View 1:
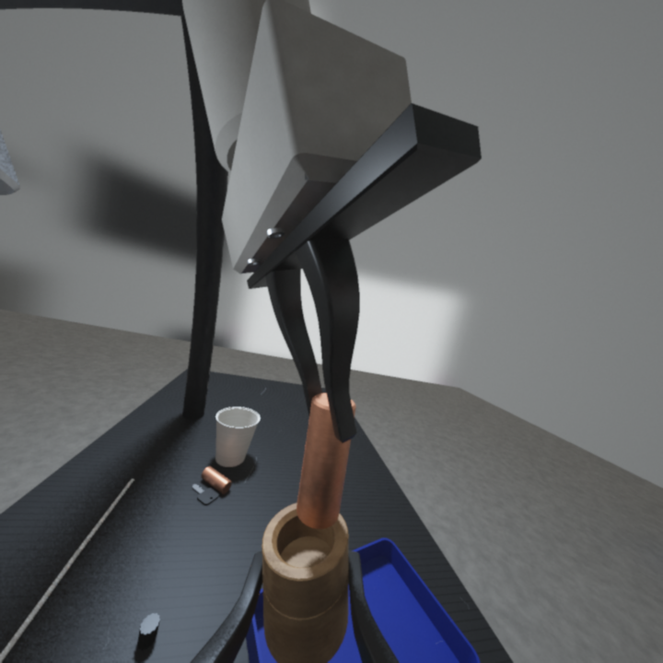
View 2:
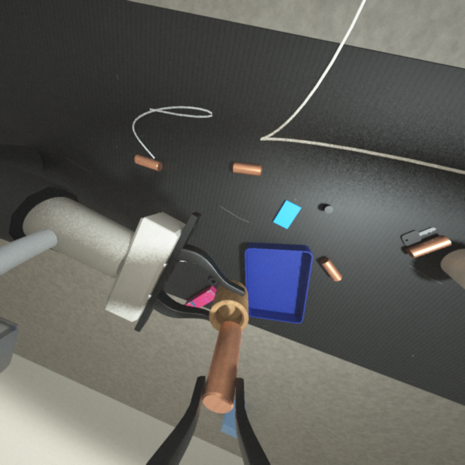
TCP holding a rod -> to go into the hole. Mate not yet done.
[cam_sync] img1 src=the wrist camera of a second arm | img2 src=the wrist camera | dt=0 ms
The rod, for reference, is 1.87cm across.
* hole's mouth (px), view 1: [306, 533]
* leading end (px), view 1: [317, 511]
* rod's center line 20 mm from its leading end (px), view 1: [324, 467]
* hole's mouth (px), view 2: [228, 317]
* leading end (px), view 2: [231, 328]
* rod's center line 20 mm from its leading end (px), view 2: [226, 352]
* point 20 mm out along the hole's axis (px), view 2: [225, 336]
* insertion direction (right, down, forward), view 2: [0.08, -0.21, 0.97]
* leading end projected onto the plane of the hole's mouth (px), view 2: [231, 324]
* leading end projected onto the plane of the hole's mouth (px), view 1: [317, 521]
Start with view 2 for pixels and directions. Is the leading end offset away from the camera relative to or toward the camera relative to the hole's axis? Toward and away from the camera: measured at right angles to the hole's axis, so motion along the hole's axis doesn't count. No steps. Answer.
away
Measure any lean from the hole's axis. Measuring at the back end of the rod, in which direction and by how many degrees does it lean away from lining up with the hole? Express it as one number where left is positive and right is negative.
+3.3°
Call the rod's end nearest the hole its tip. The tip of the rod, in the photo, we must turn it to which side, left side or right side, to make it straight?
left
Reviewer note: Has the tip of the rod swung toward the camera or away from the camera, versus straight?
The tip has swung 8.0° toward the camera.
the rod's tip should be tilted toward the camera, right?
no
